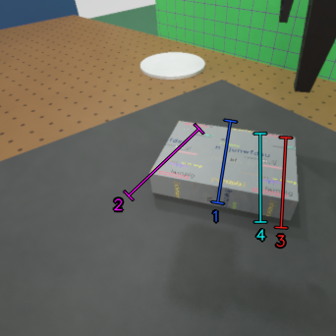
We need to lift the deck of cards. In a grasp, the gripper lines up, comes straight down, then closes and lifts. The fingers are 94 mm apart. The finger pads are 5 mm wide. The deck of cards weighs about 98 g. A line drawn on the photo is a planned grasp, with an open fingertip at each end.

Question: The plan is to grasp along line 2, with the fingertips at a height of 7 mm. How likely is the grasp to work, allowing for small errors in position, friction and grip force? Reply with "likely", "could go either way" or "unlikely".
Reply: unlikely
